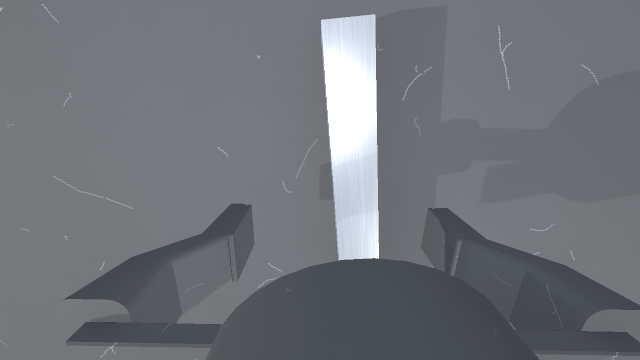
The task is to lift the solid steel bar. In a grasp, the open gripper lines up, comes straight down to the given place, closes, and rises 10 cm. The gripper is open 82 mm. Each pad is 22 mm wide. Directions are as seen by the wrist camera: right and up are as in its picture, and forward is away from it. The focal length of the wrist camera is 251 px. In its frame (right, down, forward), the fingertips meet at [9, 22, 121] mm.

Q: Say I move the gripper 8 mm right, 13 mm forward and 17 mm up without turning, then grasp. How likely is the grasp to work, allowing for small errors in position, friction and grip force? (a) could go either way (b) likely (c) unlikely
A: b

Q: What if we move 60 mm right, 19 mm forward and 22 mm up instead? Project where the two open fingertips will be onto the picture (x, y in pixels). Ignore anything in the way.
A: [369, 178] and [517, 181]

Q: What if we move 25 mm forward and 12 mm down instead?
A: [264, 237] and [406, 240]
